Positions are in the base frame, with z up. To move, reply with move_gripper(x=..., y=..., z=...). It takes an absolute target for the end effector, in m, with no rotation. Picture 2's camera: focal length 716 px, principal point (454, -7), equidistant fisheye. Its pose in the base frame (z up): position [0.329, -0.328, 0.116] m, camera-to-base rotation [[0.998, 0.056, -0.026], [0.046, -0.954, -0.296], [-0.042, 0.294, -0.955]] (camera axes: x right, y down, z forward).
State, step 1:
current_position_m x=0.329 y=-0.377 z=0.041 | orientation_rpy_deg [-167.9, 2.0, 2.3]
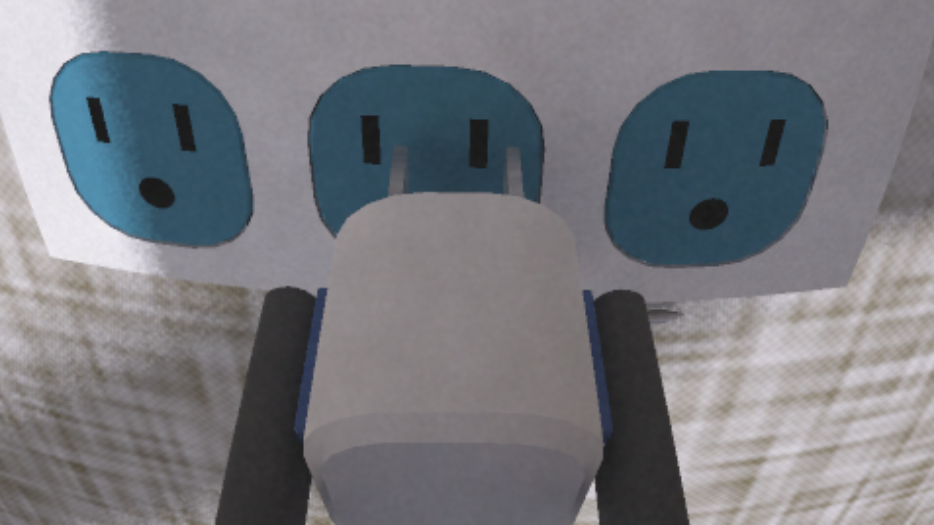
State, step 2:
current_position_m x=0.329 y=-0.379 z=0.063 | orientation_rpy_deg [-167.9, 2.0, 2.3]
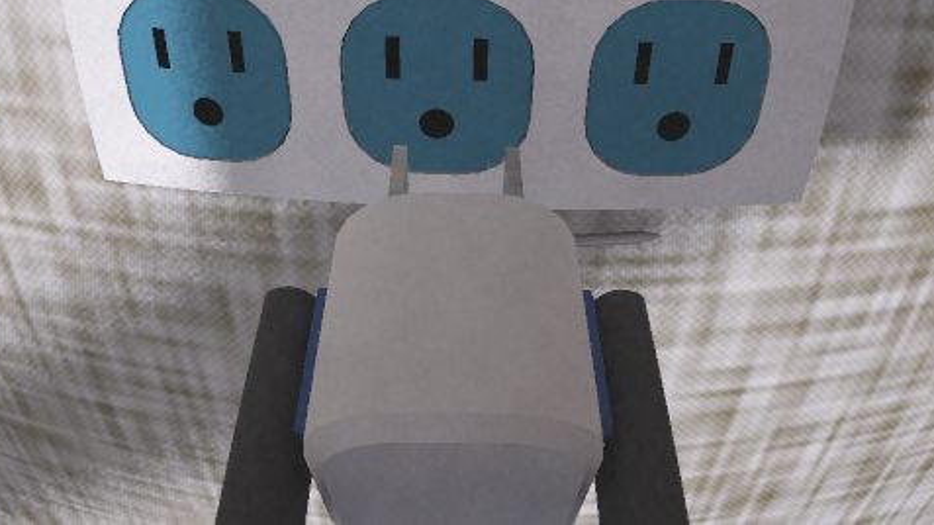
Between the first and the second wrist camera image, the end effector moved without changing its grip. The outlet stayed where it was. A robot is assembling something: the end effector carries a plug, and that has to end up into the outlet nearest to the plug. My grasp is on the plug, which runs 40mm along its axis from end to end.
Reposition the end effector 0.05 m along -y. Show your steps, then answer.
Now at x=0.329 y=-0.379 z=0.063
Move by x=0.000 y=-0.050 z=0.000
x: 0.329 + 0.000 = 0.329
y: -0.379 - 0.050 = -0.429
z: 0.063 + 0.000 = 0.063
=> move_gripper(x=0.329, y=-0.429, z=0.063)

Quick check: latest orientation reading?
[-167.9, 2.0, 2.3]

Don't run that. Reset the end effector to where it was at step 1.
move_gripper(x=0.329, y=-0.377, z=0.041)
